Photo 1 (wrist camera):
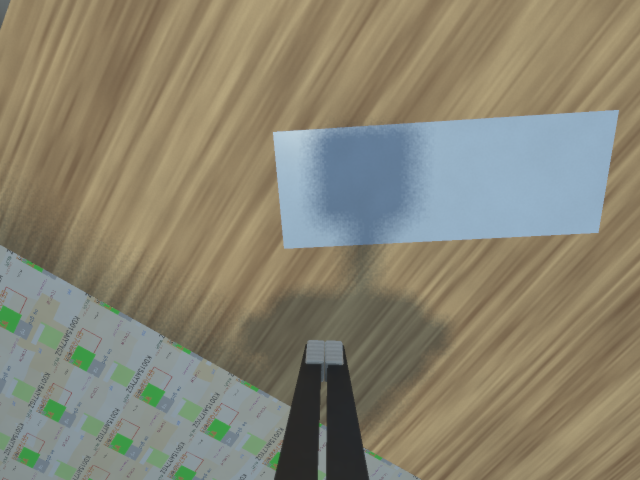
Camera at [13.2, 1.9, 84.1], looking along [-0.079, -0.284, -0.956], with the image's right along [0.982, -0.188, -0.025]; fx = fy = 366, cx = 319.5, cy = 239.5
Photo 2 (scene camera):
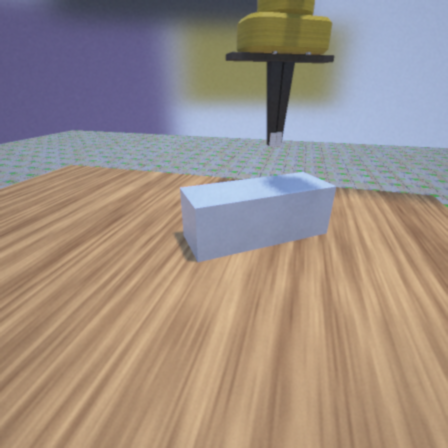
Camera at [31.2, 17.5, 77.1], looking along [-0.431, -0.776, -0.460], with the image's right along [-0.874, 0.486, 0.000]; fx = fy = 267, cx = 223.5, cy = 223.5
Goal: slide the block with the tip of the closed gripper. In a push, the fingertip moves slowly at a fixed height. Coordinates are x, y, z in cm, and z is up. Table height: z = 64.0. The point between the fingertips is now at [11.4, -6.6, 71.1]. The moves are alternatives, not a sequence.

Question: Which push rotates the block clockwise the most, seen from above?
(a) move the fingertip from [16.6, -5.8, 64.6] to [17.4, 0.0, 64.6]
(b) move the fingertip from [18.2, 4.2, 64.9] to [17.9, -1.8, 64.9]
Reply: (b)

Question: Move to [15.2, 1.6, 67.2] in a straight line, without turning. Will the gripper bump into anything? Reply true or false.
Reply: true

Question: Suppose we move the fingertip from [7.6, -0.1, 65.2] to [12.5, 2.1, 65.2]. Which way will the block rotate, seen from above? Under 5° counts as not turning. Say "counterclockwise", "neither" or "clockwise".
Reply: clockwise
